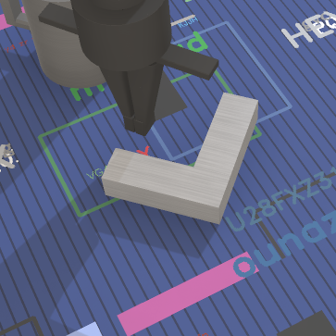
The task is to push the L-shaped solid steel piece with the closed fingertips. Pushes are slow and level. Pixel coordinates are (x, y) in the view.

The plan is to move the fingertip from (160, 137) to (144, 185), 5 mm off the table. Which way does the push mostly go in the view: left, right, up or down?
down

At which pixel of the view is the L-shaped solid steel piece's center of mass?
(194, 165)

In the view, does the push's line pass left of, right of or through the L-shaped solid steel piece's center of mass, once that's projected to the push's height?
Left of it

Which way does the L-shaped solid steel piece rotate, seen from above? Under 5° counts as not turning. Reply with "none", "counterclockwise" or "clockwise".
counterclockwise
